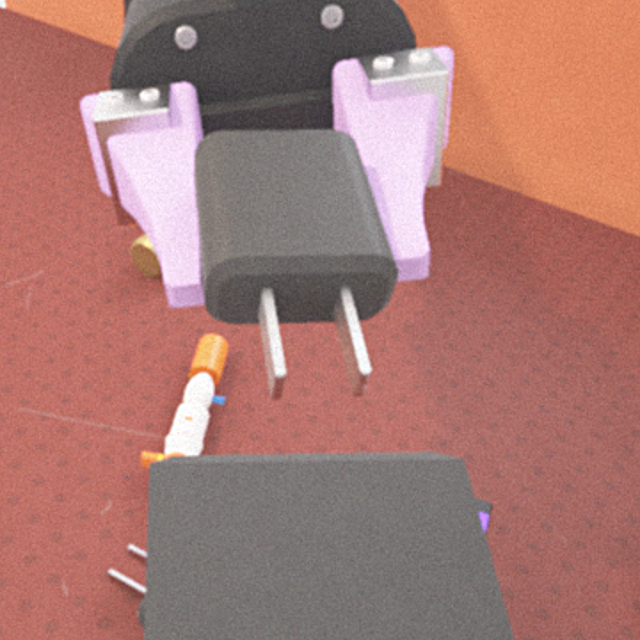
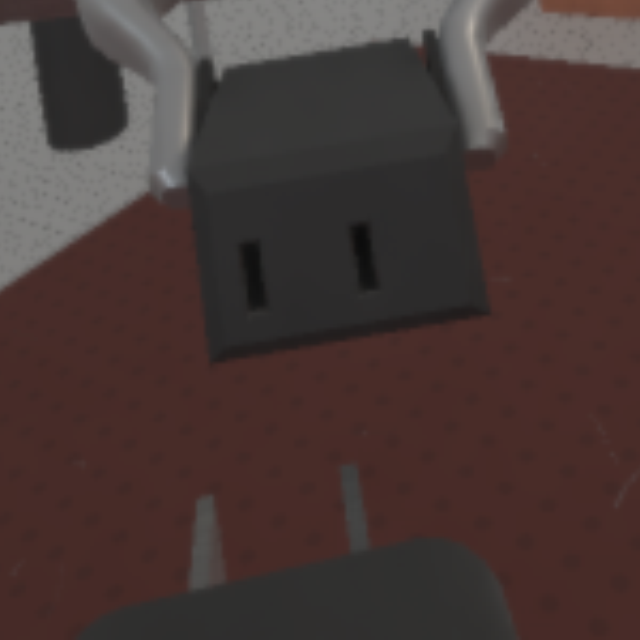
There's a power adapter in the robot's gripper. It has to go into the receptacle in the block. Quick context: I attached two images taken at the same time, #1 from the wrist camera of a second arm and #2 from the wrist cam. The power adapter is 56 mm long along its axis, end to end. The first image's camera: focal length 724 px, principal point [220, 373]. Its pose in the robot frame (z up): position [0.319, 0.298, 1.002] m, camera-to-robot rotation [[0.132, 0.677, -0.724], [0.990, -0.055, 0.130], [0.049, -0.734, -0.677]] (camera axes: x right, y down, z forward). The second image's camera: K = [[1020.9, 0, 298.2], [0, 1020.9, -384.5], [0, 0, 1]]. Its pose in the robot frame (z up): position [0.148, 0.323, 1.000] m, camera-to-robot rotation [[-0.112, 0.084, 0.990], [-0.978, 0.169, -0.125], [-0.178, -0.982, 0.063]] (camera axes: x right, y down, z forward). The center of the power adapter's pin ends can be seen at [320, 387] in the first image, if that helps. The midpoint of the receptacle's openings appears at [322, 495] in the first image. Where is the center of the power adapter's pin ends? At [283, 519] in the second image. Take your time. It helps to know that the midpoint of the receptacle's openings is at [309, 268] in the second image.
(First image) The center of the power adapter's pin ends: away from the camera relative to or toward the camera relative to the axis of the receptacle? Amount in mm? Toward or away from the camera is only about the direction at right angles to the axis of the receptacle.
away, 11.4 mm
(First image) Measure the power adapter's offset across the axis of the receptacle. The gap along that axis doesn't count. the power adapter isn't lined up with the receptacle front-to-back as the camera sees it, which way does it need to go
forward, toward the camera
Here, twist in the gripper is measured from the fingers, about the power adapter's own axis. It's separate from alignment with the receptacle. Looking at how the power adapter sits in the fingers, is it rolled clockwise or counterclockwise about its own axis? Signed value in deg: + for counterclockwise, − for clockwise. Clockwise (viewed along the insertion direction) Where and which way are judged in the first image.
10
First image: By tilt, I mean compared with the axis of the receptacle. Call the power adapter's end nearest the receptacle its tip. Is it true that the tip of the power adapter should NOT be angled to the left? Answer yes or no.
no
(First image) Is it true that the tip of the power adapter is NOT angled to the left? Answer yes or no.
yes
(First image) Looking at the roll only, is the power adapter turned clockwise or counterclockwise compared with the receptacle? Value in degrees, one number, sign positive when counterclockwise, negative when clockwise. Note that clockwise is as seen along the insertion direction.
1
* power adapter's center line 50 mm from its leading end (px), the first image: [278, 180]
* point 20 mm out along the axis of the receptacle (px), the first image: [304, 362]
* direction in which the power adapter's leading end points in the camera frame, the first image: [0.08, 0.78, -0.62]
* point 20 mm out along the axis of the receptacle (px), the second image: [310, 352]
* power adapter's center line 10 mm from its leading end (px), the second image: [286, 599]
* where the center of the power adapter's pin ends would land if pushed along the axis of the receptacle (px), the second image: [287, 382]
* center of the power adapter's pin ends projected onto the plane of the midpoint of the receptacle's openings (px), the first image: [342, 534]
